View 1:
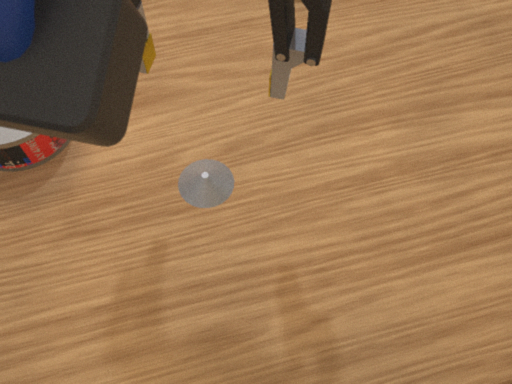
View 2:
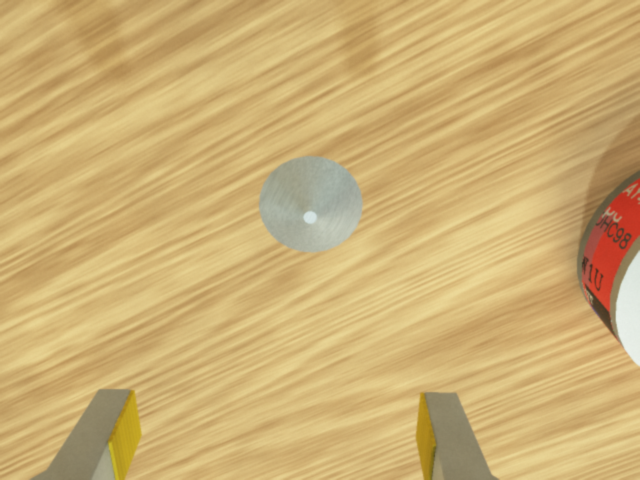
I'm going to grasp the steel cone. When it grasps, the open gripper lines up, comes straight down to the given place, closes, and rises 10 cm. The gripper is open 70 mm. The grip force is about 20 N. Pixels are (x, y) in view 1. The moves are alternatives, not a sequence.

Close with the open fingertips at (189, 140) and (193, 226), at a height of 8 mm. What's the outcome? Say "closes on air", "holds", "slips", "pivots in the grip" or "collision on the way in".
slips

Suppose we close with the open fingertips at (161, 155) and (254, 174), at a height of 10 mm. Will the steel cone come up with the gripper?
No
